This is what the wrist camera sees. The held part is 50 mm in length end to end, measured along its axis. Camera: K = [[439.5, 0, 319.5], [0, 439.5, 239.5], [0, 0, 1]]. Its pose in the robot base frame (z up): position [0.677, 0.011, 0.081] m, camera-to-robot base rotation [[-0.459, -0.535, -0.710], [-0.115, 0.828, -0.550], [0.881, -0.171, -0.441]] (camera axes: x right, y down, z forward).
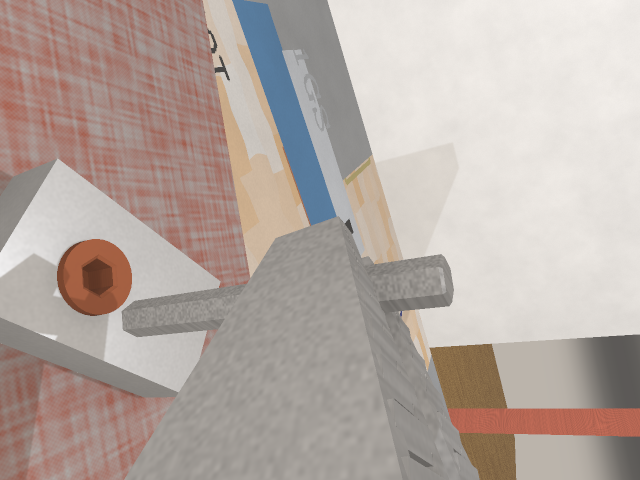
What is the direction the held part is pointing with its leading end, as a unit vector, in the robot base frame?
[0.00, 0.00, -1.00]
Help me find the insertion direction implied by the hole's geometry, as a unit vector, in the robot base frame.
[0.00, 0.00, -1.00]
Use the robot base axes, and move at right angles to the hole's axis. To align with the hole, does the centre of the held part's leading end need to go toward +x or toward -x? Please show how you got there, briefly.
Move toward the bottom of the picture ≈ -7.9 mm, along [-0.57, 0.82, 0.00]
Move further from the camera ≈ 0.0 mm, along [-0.82, -0.57, 0.00]
x: -7.9 × -0.57 + 0.0 × -0.82 = 4.5 mm
Answer: +x
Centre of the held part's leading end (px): (134, 319)
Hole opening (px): (100, 276)
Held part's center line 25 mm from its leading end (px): (261, 303)
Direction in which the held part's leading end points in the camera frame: [-0.88, 0.17, 0.44]
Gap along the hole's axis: 6.5 mm
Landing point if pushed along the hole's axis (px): (107, 322)
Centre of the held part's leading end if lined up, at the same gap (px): (126, 270)
